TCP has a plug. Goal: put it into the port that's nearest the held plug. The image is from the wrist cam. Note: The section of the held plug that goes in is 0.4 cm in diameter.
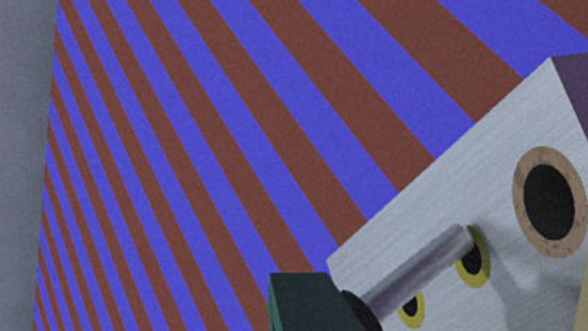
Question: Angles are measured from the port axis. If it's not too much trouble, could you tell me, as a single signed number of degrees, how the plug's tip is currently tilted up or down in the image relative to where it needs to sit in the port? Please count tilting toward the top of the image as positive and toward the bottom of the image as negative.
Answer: +24°
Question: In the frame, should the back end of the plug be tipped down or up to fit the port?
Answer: up
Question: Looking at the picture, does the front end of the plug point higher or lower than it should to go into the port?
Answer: higher
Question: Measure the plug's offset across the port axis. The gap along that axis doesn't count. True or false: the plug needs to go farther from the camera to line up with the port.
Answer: True
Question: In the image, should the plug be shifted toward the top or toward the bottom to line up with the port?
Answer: Toward the bottom
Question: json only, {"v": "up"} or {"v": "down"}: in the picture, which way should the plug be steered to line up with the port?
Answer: {"v": "down"}
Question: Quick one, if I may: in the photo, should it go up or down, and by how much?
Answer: Down, 3.0 mm
